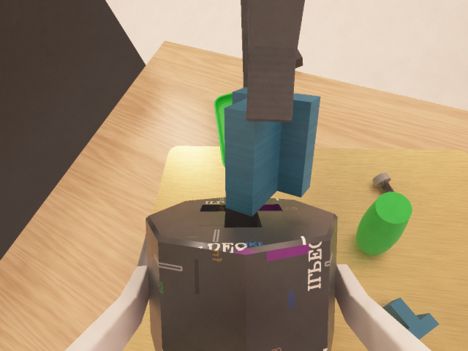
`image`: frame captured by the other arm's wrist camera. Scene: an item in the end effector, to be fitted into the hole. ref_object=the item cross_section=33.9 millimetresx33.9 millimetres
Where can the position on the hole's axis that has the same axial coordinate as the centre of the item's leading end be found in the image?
(241, 197)

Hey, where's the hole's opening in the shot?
(241, 214)

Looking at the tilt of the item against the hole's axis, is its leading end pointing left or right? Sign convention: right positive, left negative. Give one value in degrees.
-1

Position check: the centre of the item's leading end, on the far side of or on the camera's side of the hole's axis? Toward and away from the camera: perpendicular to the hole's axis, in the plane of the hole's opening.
far side

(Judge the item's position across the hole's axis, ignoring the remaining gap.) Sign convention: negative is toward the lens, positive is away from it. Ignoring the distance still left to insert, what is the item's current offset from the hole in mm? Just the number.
8.5

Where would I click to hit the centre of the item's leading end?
(258, 193)

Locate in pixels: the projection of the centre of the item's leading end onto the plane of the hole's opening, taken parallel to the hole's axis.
(258, 209)

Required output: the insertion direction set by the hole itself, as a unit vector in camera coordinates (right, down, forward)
[0.01, 0.99, 0.12]

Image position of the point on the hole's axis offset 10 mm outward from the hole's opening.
(241, 190)

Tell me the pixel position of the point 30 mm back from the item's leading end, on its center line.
(261, 126)

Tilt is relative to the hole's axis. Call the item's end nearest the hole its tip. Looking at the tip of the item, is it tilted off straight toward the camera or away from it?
Away

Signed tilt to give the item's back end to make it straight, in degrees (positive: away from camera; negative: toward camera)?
+19°

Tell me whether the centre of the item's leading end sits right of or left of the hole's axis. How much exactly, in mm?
right, 7.1 mm

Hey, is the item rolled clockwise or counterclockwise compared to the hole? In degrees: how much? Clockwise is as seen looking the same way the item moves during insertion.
clockwise, 32°

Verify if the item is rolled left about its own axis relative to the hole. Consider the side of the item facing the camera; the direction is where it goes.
yes
